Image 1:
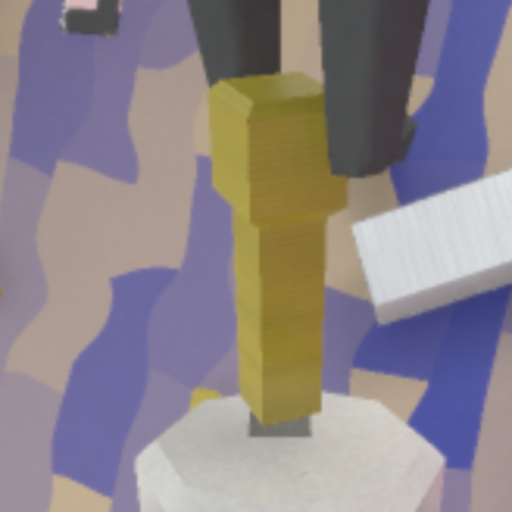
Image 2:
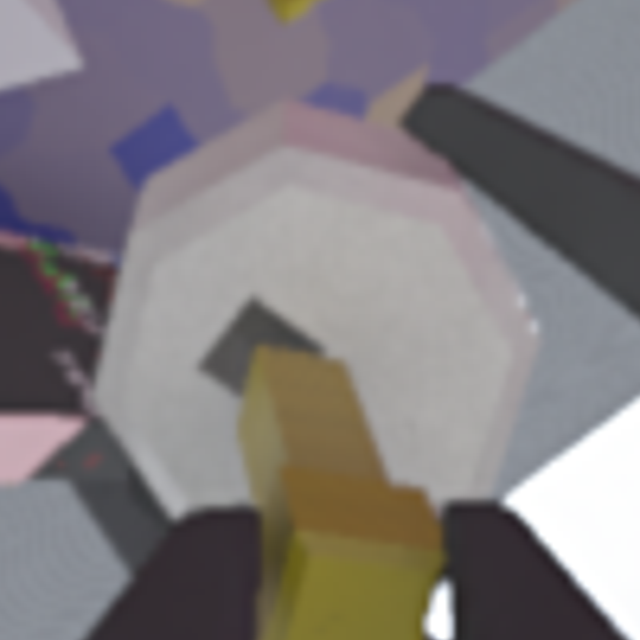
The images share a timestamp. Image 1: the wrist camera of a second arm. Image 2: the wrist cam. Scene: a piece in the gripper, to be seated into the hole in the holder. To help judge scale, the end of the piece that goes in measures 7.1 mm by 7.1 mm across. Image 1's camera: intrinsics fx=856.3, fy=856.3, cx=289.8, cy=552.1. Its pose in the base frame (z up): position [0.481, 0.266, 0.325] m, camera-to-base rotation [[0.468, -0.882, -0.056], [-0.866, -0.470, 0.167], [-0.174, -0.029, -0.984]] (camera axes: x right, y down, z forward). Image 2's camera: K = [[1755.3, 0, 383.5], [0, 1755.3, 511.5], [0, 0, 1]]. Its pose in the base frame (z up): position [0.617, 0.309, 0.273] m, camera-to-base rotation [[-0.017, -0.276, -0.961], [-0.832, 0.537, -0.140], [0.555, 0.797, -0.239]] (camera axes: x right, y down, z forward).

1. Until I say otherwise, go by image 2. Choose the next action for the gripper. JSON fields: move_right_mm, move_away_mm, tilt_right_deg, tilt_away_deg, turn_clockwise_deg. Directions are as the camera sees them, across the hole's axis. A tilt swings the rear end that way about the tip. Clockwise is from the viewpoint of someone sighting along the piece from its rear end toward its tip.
{"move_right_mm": -2.2, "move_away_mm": -1.6, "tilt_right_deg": -7, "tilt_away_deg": -5, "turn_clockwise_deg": 24}
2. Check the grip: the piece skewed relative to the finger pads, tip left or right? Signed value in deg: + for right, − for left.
-8
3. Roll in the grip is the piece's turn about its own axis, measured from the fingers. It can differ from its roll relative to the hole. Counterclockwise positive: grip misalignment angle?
-15°
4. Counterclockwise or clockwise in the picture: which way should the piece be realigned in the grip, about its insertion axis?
counterclockwise
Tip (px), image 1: (279, 406)
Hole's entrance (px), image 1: (279, 422)
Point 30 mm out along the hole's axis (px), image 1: (277, 148)
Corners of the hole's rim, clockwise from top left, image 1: (250, 410), (310, 410), (311, 436), (247, 436)
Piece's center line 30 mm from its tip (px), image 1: (278, 124)
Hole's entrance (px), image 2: (261, 358)
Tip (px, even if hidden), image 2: (289, 392)
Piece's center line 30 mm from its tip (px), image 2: (349, 592)
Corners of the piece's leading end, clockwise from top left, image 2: (259, 348), (338, 362), (319, 434), (241, 421)
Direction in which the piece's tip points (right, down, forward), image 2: [-0.17, -0.47, 0.86]
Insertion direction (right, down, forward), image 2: [-0.05, -0.40, 0.91]
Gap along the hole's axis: 3 mm
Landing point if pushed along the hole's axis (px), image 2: (289, 377)
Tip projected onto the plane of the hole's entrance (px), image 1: (280, 432)
